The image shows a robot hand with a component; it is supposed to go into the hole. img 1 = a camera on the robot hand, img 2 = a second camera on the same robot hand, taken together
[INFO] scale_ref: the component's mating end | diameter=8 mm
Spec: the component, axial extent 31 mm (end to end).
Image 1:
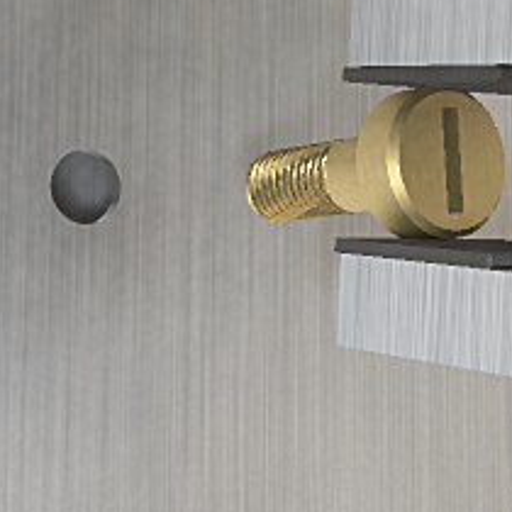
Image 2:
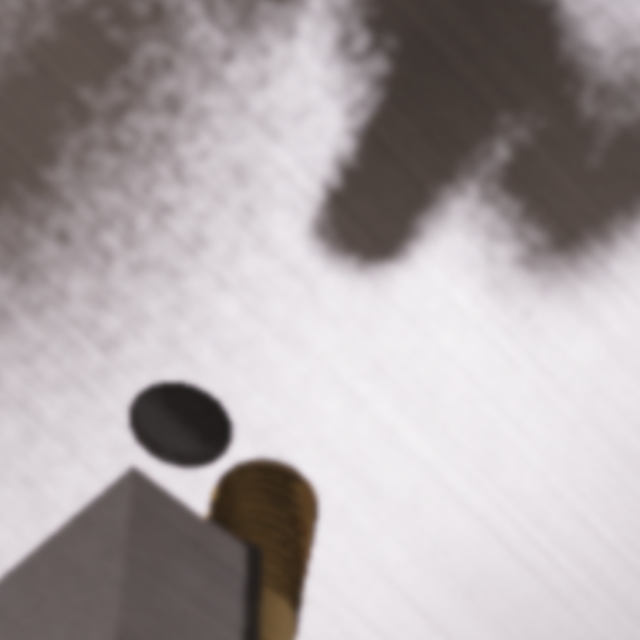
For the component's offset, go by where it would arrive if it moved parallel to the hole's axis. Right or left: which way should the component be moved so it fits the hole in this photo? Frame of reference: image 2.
left

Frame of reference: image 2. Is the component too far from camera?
No

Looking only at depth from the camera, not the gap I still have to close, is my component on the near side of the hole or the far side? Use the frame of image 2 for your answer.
It's on the near side.

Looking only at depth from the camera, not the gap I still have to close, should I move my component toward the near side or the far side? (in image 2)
Toward the far side.

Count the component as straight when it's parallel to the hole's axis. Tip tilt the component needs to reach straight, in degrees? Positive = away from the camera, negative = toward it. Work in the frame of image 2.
-5.1°

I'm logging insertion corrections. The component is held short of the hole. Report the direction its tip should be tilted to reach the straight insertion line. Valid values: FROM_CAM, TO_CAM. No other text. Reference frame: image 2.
TO_CAM

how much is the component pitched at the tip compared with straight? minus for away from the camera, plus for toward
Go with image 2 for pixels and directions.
-5.1°
